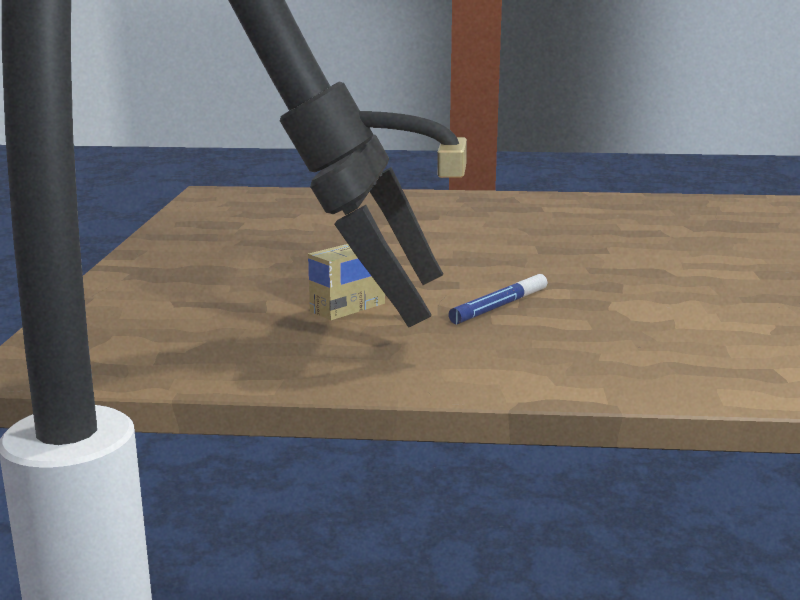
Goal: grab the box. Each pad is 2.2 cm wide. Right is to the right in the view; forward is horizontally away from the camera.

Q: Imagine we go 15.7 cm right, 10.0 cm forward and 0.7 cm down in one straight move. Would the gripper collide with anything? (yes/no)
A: no
